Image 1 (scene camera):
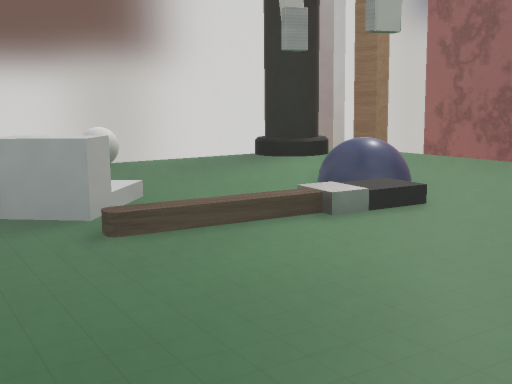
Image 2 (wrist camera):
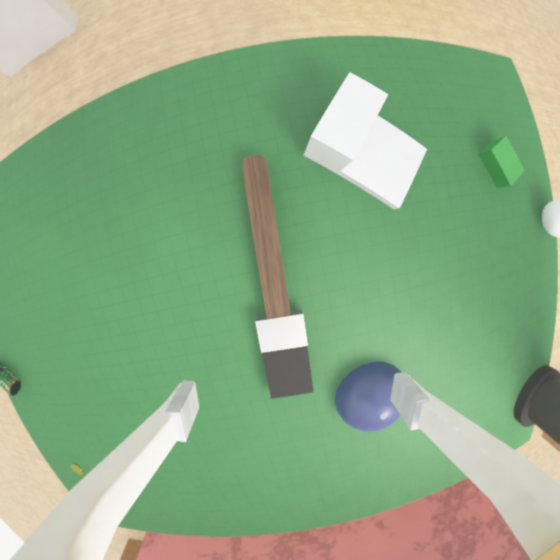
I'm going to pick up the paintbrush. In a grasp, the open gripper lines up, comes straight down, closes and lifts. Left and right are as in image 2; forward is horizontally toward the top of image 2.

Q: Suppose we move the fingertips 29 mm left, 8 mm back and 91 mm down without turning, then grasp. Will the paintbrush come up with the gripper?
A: Yes

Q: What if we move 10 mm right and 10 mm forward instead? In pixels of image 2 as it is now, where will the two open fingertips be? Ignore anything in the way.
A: (214, 379) and (411, 368)

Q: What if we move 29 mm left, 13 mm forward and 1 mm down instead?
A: (142, 368) and (340, 369)
